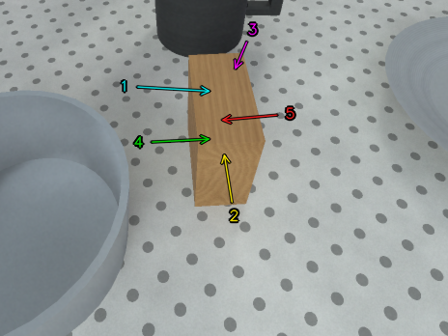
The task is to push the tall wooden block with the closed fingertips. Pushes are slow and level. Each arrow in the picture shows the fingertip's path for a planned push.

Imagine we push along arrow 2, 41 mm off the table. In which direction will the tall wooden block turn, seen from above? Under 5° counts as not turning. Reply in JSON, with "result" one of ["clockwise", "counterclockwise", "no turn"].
{"result": "no turn"}
